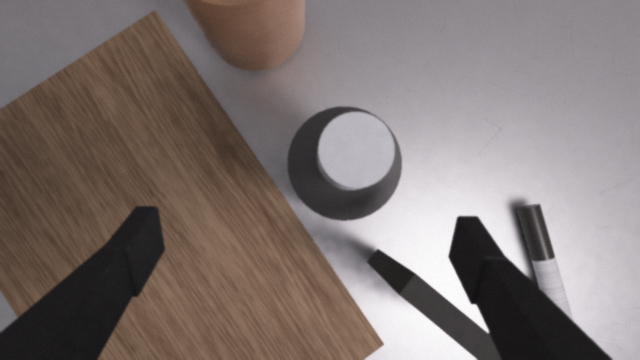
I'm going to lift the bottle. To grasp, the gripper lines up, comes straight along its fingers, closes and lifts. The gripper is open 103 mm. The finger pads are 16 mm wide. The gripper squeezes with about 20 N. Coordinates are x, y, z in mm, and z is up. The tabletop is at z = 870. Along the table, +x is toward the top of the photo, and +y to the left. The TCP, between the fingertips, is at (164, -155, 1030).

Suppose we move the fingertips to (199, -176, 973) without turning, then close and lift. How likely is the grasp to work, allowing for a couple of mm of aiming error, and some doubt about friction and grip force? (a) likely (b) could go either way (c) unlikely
a

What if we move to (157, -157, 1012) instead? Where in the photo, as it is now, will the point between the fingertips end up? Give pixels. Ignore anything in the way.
(314, 246)

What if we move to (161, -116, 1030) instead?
(197, 241)

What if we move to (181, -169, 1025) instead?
(345, 185)

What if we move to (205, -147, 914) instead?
(296, 156)

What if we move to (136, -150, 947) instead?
(300, 270)

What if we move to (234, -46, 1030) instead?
(5, 35)

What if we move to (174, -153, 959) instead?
(305, 203)

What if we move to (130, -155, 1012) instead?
(308, 313)
